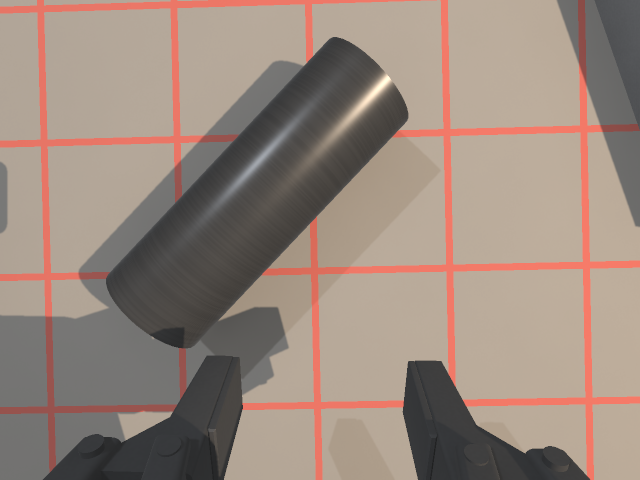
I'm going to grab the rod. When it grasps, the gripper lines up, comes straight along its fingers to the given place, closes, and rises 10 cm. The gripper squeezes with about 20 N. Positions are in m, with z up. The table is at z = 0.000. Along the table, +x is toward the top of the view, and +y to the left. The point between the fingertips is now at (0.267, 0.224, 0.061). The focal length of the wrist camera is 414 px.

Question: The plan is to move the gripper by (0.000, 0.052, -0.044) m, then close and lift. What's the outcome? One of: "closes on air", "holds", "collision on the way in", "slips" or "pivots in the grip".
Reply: slips

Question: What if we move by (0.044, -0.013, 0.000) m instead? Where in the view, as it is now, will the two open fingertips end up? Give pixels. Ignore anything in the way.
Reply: (288, 223) and (452, 226)
